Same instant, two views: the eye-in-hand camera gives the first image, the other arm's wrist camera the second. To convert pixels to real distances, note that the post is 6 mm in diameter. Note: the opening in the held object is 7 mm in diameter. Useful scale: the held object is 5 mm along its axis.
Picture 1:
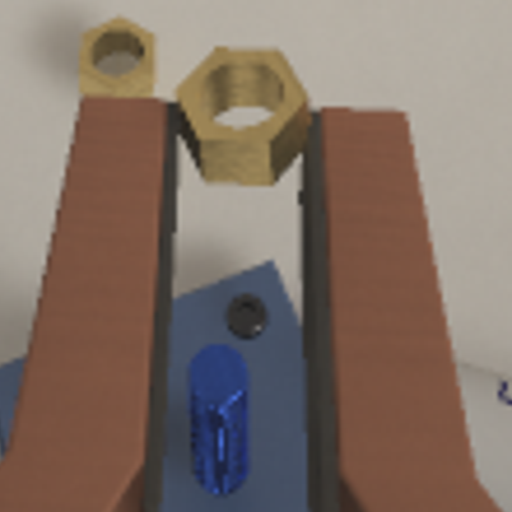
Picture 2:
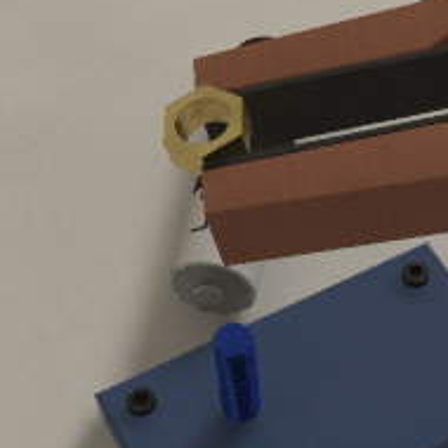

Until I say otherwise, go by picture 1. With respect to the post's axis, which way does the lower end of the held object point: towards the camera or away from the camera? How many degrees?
10° towards

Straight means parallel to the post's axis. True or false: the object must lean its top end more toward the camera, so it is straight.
True

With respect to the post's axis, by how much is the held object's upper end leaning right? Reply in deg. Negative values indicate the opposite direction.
-3

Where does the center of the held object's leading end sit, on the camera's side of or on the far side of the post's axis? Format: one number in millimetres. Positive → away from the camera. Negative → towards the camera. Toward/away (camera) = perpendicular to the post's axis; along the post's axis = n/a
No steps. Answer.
0

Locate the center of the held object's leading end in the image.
(245, 139)

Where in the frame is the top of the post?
(217, 373)

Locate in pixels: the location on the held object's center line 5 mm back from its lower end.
(241, 93)

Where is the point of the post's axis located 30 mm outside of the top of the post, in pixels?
(211, 197)

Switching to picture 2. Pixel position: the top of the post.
(233, 338)

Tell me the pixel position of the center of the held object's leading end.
(213, 144)

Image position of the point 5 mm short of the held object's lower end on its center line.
(202, 120)

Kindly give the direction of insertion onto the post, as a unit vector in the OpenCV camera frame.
[-0.03, 0.61, 0.79]

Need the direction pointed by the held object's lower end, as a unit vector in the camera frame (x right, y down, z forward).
[0.14, 0.53, 0.83]

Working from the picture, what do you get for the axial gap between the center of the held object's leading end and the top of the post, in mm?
39

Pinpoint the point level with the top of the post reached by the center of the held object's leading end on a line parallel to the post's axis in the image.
(233, 320)

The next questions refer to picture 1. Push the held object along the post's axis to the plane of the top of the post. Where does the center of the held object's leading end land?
(249, 376)
